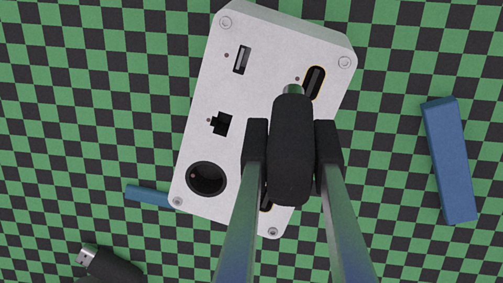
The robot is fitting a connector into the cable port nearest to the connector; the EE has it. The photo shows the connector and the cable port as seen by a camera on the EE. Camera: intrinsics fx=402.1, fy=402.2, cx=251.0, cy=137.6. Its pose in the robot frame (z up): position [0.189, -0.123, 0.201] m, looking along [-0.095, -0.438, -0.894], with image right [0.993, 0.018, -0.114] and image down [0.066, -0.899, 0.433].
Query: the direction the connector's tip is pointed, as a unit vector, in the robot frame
[-0.01, 0.13, -0.99]

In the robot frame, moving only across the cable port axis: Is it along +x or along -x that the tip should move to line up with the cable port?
+x

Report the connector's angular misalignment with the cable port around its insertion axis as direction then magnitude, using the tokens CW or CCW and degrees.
CCW 17

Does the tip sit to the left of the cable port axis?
yes

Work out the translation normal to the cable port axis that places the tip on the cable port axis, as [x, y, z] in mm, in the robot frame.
[7.8, -3.2, 0.0]

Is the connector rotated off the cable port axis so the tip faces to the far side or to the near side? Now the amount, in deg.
near side, 8°

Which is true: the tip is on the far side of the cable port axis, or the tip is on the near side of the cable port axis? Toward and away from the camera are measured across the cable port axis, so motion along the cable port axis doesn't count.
near side

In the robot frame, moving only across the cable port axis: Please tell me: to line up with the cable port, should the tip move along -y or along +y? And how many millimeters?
-y, 3.2 mm

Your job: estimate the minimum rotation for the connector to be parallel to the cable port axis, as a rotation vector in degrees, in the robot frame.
[-8, 0, 0]

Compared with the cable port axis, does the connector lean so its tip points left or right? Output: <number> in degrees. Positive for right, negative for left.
0
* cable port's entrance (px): [312, 83]
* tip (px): [292, 103]
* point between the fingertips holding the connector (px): [290, 134]
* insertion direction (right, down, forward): [0.11, -0.43, 0.89]
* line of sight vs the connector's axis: 28°
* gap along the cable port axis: 34.0 mm
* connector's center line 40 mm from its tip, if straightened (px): [289, 158]
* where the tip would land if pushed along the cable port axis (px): [294, 75]
